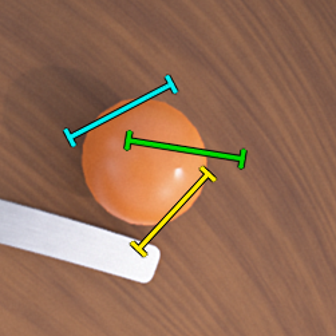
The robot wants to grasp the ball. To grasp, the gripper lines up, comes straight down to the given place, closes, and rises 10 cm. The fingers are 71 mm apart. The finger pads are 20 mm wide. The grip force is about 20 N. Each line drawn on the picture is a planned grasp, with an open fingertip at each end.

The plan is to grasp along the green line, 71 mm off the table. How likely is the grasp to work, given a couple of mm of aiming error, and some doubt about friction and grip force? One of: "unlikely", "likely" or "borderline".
unlikely
